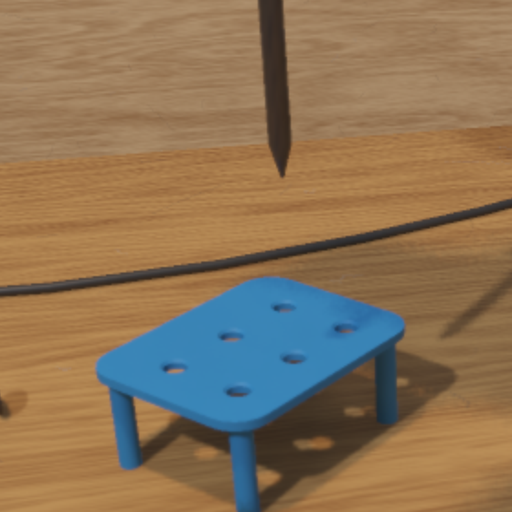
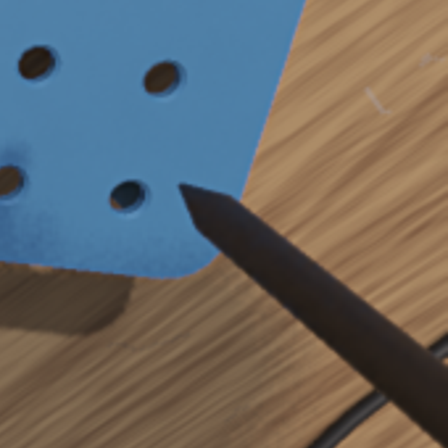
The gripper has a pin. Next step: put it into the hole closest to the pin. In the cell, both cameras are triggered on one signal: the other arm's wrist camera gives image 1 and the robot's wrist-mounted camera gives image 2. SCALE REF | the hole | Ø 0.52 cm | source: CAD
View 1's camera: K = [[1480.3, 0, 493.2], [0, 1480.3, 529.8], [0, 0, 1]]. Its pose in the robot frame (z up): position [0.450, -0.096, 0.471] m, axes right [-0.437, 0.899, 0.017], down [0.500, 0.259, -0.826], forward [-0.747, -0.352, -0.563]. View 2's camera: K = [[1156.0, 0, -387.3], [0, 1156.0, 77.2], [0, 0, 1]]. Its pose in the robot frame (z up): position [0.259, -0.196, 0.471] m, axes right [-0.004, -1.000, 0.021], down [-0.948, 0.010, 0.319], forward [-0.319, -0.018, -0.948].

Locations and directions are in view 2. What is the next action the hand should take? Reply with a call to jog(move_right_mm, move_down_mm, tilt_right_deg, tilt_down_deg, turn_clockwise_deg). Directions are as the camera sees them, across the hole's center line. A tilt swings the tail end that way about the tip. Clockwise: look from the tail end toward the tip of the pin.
jog(0.0, 0.0, 0, 0, 0)

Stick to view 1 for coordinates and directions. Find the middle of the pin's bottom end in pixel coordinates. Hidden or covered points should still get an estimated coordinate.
[282, 177]

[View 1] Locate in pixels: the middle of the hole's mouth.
[294, 356]

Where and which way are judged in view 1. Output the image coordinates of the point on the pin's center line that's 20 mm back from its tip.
[275, 78]

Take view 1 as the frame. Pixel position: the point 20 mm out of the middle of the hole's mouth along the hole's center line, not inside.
[288, 271]

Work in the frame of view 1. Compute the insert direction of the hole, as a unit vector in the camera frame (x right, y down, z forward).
[-0.02, 0.83, 0.56]

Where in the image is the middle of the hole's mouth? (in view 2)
[38, 66]

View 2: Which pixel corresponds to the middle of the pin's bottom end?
[181, 185]

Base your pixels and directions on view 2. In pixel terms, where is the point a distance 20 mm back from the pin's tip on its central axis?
[292, 278]

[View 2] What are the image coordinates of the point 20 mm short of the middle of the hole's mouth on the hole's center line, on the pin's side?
[99, 117]

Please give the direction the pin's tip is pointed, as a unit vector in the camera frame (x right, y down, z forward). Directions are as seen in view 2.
[-0.02, -0.32, 0.95]

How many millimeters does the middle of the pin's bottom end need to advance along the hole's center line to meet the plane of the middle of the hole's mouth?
40 mm

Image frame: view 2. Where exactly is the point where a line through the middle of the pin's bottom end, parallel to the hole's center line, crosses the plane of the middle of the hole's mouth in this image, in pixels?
[38, 66]

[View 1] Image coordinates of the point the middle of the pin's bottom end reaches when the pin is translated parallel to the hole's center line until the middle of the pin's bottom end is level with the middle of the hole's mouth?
[294, 356]
